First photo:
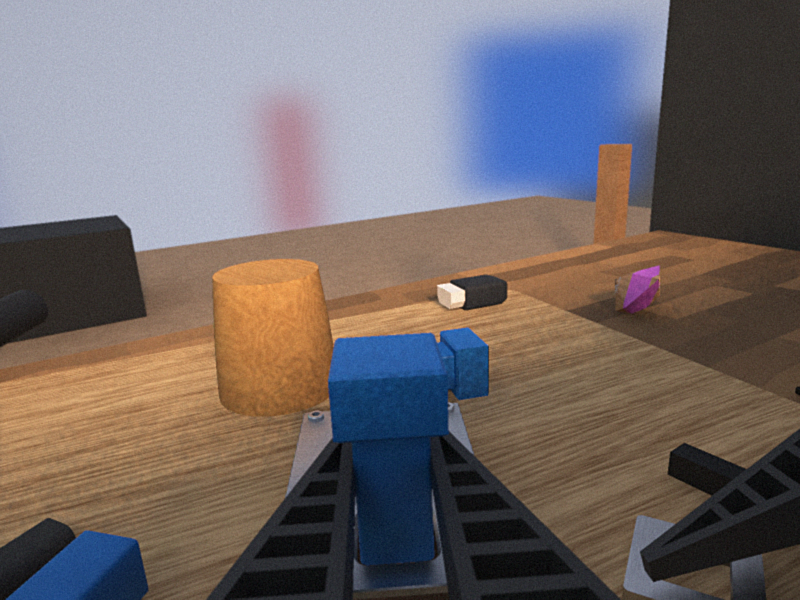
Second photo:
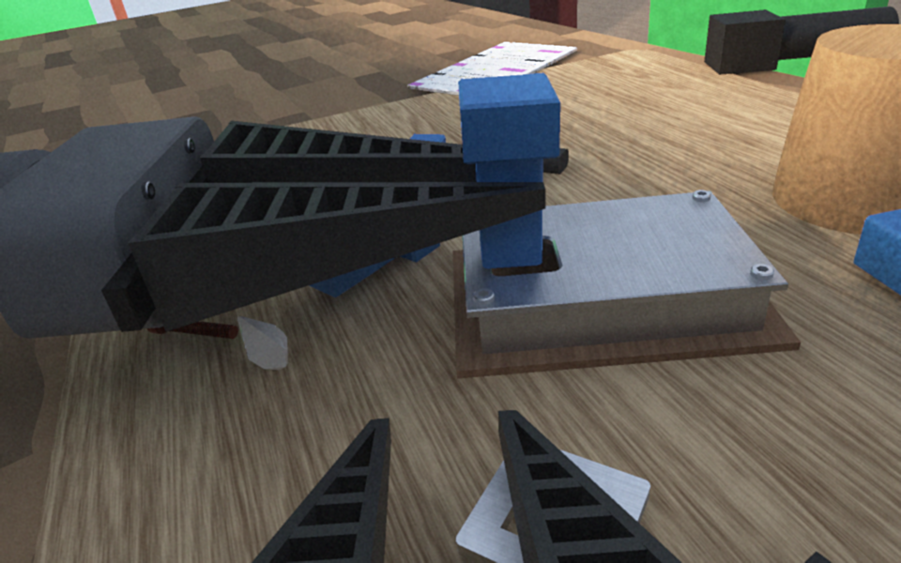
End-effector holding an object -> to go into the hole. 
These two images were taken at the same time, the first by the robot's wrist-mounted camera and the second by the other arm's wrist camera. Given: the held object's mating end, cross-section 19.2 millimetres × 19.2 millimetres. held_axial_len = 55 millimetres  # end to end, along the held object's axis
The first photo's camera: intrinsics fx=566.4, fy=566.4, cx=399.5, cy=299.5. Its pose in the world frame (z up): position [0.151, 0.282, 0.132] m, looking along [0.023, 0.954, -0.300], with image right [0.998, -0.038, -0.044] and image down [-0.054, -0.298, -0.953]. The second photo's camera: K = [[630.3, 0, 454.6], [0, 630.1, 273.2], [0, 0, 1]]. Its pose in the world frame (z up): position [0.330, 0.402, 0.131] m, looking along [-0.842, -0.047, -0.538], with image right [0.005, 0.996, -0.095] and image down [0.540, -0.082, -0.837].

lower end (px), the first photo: x=396, y=539
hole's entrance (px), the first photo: x=396, y=532
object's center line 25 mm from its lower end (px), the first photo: x=391, y=458
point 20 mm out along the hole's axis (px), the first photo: x=392, y=471
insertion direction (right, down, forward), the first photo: [0.04, 0.95, 0.30]
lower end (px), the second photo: x=510, y=252
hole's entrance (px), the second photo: x=523, y=255
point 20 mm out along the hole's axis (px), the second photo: x=520, y=200
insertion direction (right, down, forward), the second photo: [0.09, 0.84, 0.54]
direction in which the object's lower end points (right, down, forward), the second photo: [0.07, 0.84, 0.54]
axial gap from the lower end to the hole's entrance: 0.0014 m
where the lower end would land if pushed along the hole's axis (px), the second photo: x=510, y=256
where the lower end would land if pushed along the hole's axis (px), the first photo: x=396, y=543
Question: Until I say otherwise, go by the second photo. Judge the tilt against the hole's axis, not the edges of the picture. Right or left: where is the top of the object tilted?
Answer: right
